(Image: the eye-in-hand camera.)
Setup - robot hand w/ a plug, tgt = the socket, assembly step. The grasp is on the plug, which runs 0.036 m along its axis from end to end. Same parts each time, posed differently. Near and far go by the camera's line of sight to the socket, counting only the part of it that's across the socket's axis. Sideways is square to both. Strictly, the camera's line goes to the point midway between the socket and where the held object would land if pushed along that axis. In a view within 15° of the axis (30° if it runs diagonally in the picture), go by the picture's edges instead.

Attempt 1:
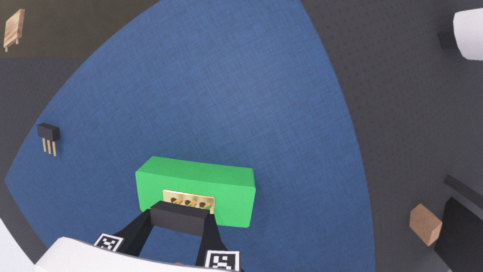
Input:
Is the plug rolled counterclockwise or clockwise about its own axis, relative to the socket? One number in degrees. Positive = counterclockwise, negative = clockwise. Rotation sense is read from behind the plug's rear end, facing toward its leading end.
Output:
2.5
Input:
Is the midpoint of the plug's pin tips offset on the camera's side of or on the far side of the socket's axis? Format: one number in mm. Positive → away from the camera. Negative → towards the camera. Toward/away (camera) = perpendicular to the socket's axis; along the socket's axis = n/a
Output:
-4.5
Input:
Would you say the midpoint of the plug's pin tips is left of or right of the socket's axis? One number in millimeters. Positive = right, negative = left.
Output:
4.4
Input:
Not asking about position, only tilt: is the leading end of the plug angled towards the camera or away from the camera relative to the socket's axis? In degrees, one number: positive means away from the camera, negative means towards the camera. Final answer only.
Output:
10.4
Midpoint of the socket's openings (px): [188, 203]

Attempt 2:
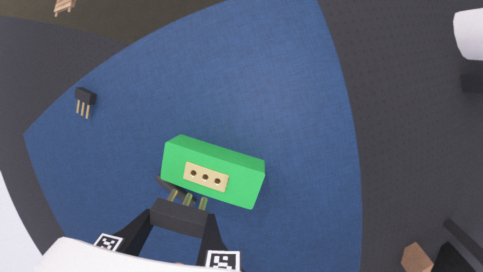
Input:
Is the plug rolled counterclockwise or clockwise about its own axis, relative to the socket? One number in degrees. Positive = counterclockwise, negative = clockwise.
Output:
1.4
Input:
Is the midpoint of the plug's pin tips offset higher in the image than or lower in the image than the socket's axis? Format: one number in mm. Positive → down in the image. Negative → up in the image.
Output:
-0.5
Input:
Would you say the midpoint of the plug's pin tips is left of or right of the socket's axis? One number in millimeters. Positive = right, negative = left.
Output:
-2.4
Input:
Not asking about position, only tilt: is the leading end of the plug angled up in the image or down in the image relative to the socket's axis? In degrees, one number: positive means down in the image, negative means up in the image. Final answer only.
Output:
-3.1
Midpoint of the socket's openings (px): [205, 177]

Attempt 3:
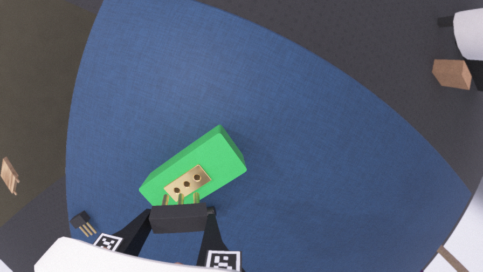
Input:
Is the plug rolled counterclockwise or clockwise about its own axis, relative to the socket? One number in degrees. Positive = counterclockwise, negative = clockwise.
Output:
-33.5
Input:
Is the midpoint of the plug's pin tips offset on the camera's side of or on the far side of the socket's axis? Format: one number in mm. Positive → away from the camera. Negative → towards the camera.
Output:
-2.5
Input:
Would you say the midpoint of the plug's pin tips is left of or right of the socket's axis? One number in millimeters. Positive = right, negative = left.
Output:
-1.4
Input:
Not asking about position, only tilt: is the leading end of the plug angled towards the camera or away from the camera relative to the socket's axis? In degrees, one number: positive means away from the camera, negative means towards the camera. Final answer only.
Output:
3.4
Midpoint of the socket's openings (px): [186, 184]

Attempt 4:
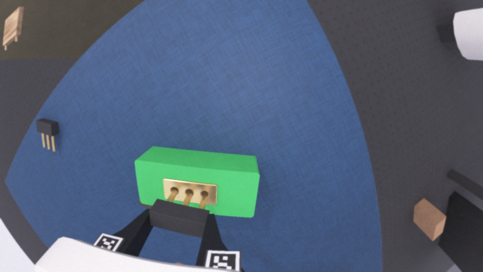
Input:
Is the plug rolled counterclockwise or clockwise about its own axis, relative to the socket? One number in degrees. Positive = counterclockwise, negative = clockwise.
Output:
-5.9
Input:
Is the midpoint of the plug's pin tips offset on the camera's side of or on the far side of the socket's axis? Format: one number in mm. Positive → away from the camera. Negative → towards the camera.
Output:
2.3
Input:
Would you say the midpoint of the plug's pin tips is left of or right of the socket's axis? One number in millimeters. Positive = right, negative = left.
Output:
0.9
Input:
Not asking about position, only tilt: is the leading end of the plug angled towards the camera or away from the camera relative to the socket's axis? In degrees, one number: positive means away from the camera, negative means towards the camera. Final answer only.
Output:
0.0
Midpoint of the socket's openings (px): [189, 192]

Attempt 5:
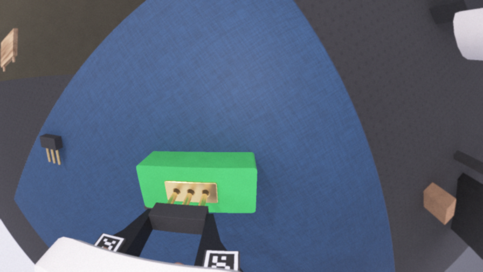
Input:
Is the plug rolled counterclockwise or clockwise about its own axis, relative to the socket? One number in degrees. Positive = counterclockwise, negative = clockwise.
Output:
0.0
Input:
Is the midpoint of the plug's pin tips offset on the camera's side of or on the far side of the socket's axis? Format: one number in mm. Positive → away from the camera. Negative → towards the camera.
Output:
0.0
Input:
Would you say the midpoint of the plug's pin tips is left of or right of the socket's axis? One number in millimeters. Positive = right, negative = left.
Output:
0.0
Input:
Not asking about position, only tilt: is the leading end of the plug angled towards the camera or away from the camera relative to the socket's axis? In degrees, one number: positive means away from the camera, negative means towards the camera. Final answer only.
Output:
0.0
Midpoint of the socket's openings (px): [190, 192]
